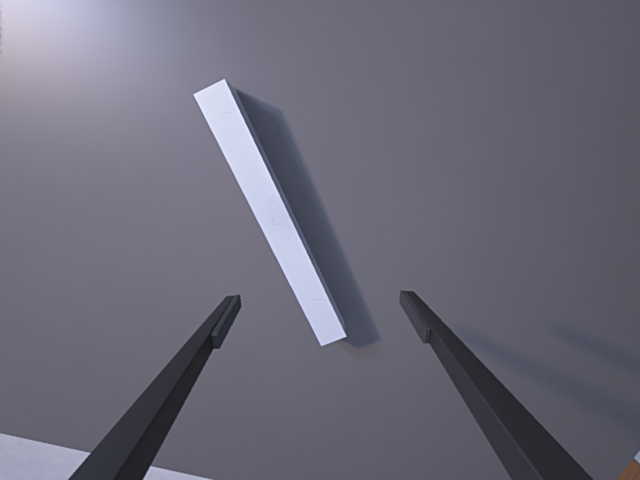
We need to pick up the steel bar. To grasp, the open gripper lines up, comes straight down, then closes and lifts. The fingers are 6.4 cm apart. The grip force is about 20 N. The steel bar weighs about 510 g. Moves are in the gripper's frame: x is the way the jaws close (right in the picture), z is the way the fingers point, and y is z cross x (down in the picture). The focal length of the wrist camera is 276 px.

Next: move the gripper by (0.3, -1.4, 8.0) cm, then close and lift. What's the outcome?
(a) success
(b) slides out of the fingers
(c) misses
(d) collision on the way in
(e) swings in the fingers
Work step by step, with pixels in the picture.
Open fingertips: (274, 223) and (370, 220)
Their height above the table: 0.8 cm
Way in: a finger hits the steel bar at (269, 230).
Answer: d

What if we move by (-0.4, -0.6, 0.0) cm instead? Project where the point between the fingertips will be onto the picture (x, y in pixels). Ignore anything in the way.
(310, 285)

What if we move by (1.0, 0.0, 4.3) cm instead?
(338, 261)

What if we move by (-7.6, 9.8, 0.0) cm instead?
(172, 478)

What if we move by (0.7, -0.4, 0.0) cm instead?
(336, 288)
